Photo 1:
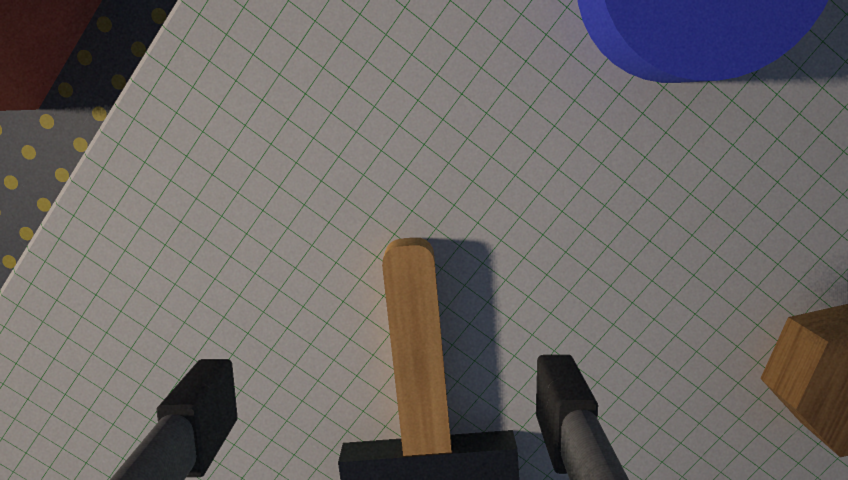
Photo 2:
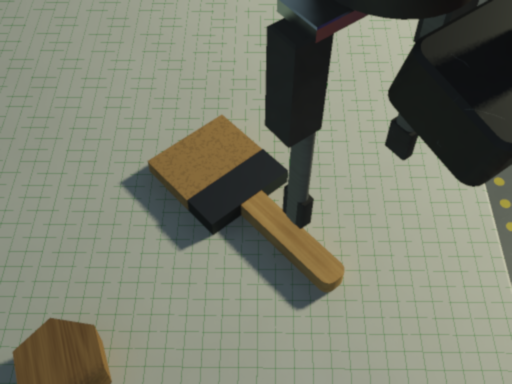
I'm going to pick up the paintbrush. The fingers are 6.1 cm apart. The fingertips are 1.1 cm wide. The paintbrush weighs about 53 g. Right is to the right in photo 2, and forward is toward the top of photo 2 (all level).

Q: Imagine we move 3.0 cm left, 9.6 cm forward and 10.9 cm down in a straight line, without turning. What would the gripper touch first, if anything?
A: The paintbrush
